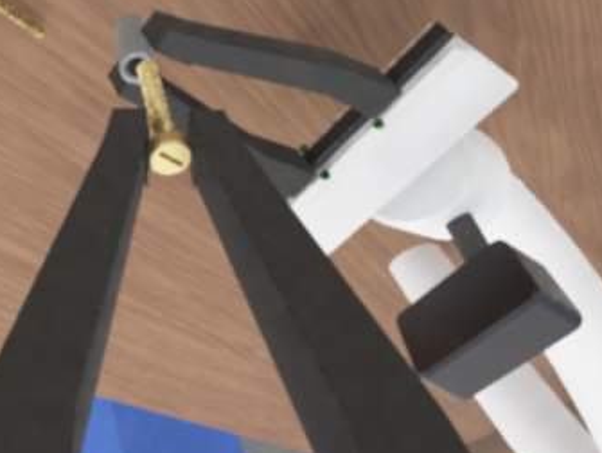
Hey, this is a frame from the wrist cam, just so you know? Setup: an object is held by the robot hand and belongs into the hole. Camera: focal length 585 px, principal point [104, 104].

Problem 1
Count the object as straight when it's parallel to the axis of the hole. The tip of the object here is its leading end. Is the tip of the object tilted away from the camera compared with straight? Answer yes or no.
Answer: no

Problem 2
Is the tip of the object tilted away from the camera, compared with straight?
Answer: No

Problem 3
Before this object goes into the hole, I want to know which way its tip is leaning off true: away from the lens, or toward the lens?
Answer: Toward the lens

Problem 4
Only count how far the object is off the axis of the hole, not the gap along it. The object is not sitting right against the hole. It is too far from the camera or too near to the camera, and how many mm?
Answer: Too near to the camera, by 3.0 mm.

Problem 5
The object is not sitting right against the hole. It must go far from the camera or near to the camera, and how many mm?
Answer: Far from the camera, by 3.0 mm.

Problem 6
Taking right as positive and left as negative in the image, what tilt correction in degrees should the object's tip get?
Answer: 2.2°

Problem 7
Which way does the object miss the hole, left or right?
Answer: right

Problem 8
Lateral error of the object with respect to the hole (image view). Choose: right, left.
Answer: Right

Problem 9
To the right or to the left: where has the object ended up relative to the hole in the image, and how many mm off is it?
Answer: To the right, 2.9 mm
